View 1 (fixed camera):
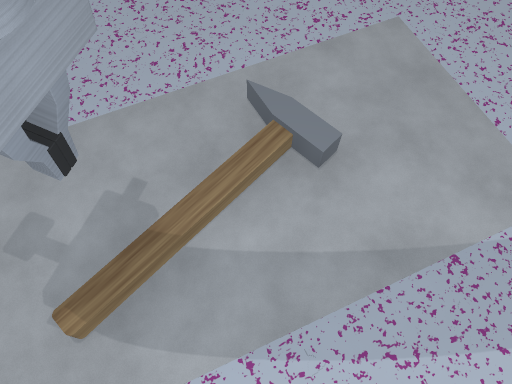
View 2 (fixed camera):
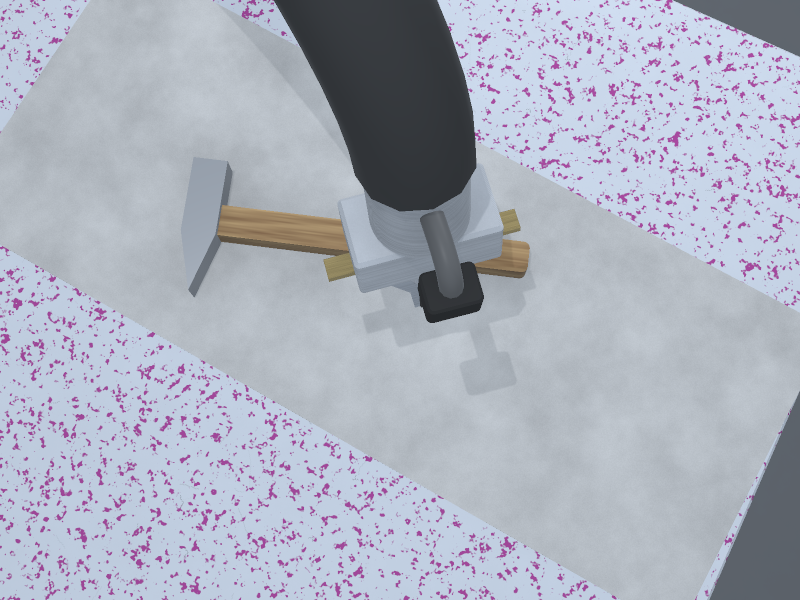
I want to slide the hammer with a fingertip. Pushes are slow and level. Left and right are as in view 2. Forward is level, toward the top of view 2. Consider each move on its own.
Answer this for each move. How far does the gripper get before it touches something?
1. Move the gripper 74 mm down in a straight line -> All the way
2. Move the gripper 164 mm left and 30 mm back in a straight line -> All the way
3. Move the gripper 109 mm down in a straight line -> About 95 mm
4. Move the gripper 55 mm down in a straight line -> All the way
